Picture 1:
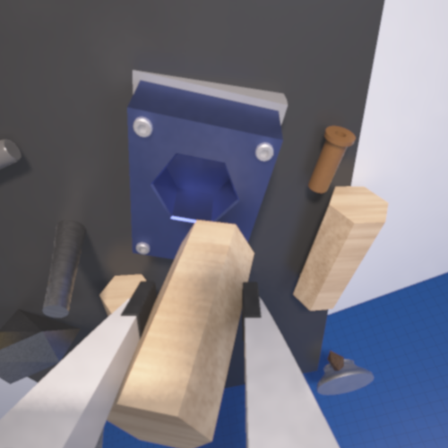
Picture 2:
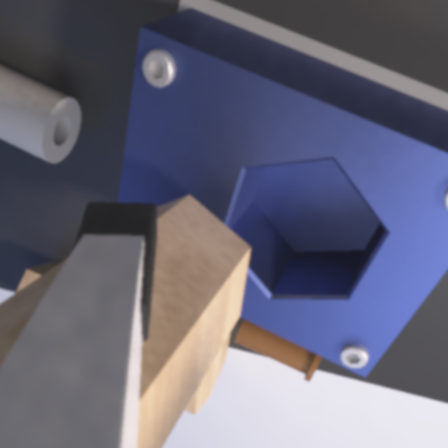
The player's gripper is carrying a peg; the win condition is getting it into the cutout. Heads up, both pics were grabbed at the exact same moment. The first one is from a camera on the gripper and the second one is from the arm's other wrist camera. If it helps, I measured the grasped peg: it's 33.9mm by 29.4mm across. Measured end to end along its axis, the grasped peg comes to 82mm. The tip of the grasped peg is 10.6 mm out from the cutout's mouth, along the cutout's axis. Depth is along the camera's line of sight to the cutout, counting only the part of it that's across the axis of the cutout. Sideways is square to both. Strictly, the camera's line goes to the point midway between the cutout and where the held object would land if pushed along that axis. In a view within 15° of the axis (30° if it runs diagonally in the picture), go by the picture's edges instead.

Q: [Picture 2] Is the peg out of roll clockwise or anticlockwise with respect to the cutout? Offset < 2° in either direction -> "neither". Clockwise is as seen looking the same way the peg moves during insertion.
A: Anticlockwise
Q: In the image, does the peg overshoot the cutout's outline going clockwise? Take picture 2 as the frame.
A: No.
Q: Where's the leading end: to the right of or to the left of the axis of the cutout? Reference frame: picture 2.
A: Left
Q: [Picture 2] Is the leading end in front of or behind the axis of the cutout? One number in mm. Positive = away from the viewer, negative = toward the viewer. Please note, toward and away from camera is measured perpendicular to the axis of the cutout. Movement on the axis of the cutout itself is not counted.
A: 17
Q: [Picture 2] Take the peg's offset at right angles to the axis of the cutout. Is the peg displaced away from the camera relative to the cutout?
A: Yes
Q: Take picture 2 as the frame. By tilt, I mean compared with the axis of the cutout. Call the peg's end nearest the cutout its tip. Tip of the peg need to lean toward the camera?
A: Yes
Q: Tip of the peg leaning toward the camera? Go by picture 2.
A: No
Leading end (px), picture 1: [217, 248]
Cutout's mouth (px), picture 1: [195, 192]
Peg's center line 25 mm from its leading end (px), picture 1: [203, 288]
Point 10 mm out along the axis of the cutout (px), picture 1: [193, 207]
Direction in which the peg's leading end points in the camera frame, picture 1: [0.20, -0.73, 0.65]
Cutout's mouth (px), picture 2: [297, 236]
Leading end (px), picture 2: [183, 268]
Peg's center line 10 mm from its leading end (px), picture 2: [166, 285]
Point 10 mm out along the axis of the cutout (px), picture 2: [284, 259]
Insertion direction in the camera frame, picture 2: [0.40, -0.60, 0.69]
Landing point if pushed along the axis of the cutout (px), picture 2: [201, 245]
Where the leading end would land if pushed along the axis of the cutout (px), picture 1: [218, 232]
